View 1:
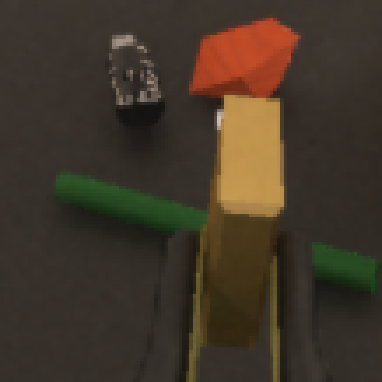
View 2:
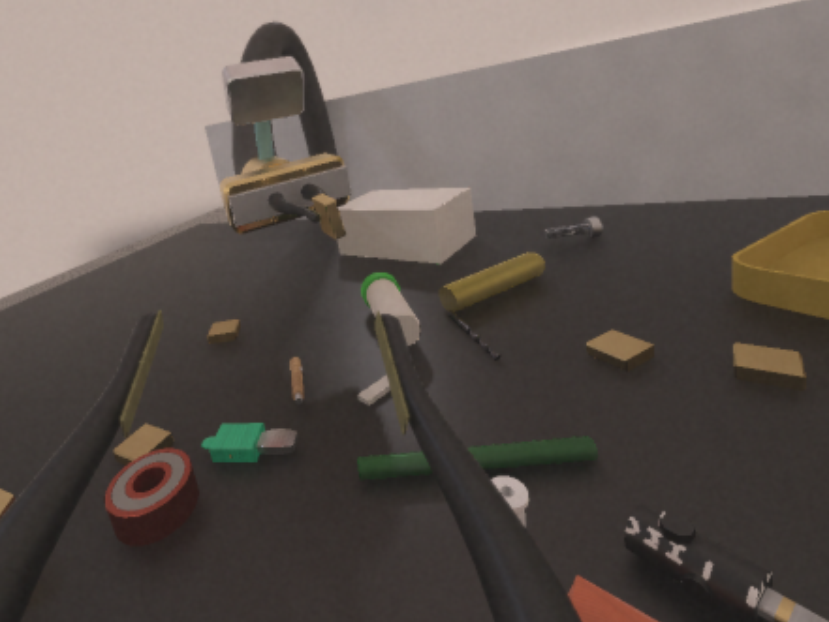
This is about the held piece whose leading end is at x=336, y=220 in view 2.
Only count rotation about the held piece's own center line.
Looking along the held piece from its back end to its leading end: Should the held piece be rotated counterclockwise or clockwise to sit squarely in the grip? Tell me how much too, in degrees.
counterclockwise, 7.0 deg
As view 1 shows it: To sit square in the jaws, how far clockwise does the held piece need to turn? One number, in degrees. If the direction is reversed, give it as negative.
-7.0
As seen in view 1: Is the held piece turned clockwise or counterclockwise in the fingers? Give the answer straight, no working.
clockwise
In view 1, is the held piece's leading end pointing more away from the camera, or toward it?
away
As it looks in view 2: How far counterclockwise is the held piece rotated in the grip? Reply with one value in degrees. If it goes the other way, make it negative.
7.0
